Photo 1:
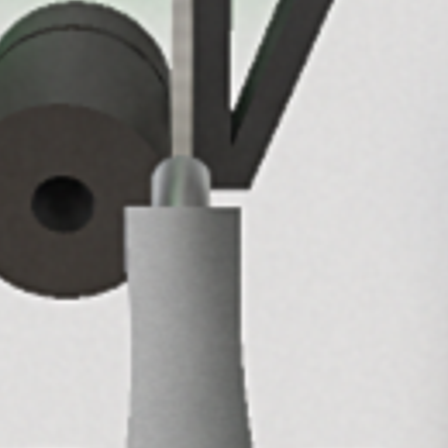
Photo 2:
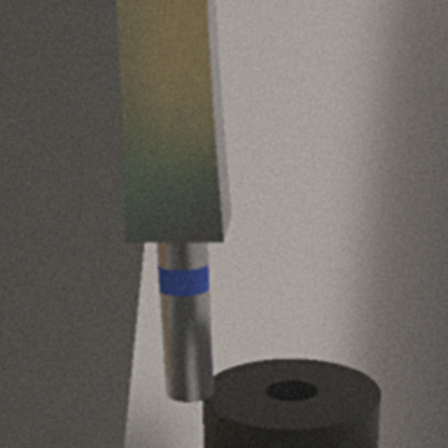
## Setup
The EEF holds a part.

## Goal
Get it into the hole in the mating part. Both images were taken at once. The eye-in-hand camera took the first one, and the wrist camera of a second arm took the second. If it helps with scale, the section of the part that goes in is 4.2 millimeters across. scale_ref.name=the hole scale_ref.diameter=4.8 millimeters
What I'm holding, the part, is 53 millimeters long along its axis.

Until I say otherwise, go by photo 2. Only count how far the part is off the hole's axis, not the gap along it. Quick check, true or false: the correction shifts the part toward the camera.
False
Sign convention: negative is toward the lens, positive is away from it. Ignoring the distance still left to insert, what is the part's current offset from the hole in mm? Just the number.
-1.8
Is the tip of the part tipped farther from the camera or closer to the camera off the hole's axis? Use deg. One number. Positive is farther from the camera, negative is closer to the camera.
0
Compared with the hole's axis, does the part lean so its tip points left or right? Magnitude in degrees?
1 deg right
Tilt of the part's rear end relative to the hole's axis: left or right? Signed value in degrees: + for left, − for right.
1
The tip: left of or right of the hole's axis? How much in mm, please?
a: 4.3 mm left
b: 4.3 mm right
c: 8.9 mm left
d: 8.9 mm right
c
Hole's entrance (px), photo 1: (63, 204)
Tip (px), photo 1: (181, 180)
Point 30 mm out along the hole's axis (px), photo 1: (33, 420)
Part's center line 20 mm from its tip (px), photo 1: (184, 311)
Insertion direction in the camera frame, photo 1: [-0.01, -0.50, 0.87]
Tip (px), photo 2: (190, 393)
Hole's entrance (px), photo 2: (291, 390)
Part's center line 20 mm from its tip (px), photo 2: (177, 158)
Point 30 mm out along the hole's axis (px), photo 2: (293, 30)
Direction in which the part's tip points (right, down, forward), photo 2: [0.00, 0.92, 0.40]
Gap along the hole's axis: 0.7 mm
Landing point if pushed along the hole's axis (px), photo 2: (190, 400)
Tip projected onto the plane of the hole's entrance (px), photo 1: (181, 176)
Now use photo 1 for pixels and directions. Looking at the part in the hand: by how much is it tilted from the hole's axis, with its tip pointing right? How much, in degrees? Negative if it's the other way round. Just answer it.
-1
